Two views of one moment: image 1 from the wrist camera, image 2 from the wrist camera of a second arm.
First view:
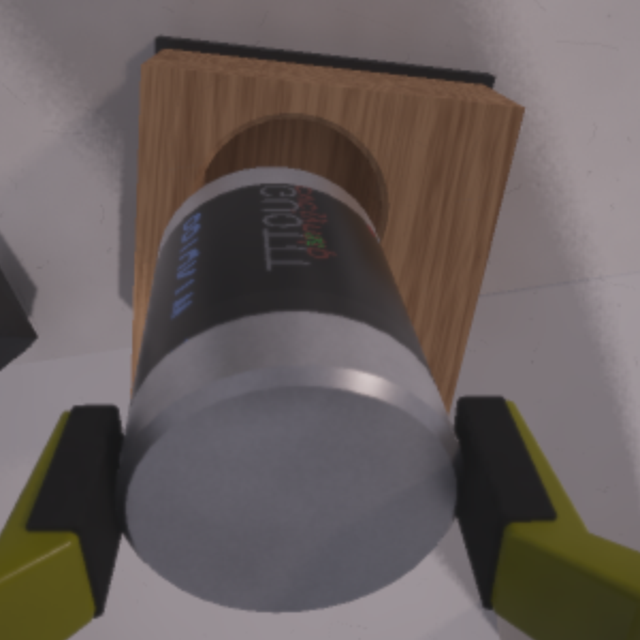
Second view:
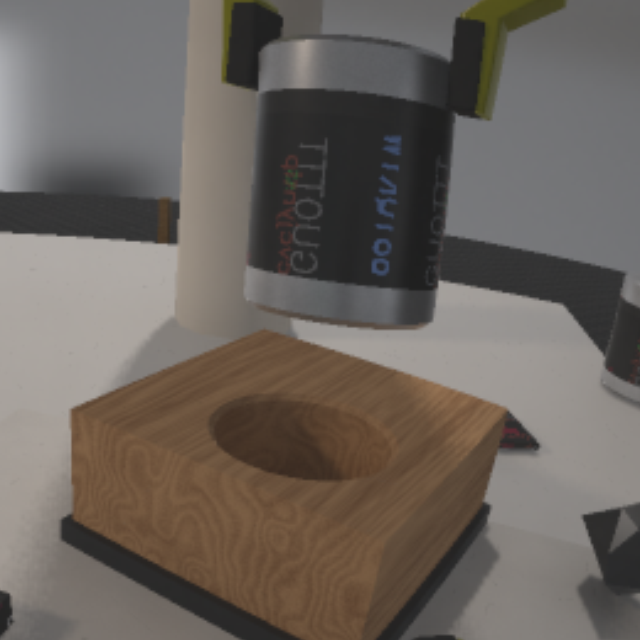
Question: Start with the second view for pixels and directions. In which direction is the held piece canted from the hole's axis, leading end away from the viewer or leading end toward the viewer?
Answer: toward
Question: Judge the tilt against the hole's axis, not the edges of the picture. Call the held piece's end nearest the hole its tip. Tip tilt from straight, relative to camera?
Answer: 8° toward the camera.
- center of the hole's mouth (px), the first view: (289, 212)
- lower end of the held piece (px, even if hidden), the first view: (269, 266)
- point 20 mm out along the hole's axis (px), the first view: (290, 235)
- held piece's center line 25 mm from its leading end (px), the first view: (275, 324)
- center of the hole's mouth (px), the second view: (303, 431)
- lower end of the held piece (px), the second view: (338, 311)
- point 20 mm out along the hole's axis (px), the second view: (311, 373)
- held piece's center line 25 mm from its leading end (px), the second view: (346, 226)
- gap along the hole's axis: 41.1 mm
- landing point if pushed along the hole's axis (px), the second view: (320, 436)
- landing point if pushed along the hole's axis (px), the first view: (271, 213)
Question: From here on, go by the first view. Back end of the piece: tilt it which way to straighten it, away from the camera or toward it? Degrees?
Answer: Toward the camera, 7°
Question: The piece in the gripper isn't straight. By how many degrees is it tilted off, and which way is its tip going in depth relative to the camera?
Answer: 7°, tip toward the camera
